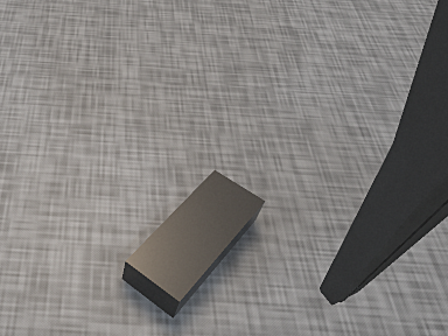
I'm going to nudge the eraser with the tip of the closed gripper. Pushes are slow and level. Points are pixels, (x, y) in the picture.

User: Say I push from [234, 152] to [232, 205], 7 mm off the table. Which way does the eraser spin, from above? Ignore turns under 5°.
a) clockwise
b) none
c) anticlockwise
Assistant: a
